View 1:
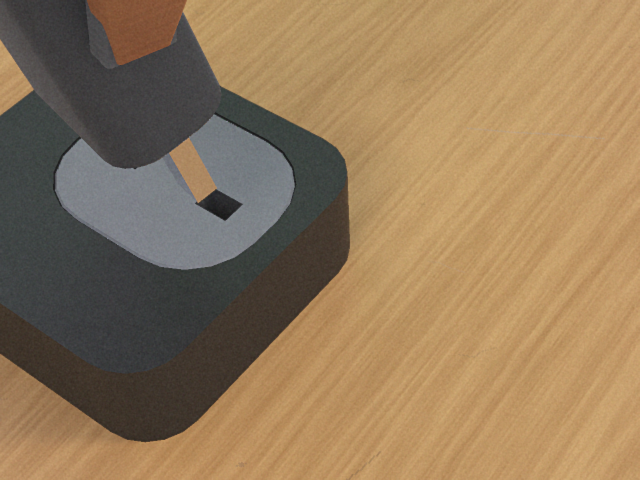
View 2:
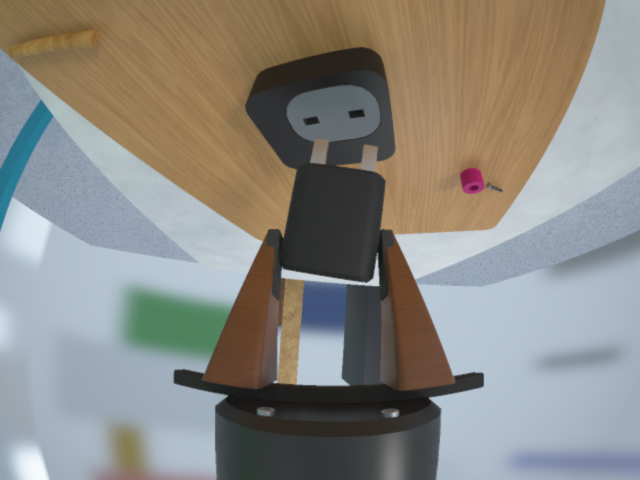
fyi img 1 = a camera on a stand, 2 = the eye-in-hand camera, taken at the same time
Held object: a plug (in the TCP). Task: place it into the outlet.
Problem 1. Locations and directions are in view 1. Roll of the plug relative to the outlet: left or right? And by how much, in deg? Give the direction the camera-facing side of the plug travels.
Left, 15°

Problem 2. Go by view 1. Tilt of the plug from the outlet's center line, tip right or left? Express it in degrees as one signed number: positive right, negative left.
+14

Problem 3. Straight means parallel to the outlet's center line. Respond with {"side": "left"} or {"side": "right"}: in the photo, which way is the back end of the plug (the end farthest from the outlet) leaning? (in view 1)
{"side": "left"}

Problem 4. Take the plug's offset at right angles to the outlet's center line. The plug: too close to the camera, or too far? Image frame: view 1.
Too close

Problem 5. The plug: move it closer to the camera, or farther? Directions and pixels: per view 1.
Farther
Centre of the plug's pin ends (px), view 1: (164, 156)
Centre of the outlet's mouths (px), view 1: (173, 178)
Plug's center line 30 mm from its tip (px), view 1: (90, 30)
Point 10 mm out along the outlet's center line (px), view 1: (166, 139)
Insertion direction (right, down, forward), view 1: [0.04, 0.65, 0.76]
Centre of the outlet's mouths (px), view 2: (333, 117)
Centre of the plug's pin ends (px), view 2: (346, 143)
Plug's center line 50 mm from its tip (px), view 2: (329, 253)
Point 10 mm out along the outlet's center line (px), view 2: (332, 132)
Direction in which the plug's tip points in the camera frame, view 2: [0.16, -0.98, 0.11]
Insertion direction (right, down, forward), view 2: [0.06, -0.94, 0.33]
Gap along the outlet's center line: 13.1 mm
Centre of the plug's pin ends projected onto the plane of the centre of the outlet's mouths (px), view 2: (346, 123)
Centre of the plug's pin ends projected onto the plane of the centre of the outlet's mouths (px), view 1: (174, 207)

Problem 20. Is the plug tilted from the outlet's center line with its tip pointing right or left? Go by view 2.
Right

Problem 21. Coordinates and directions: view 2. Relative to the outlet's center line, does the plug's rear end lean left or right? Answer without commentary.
Left
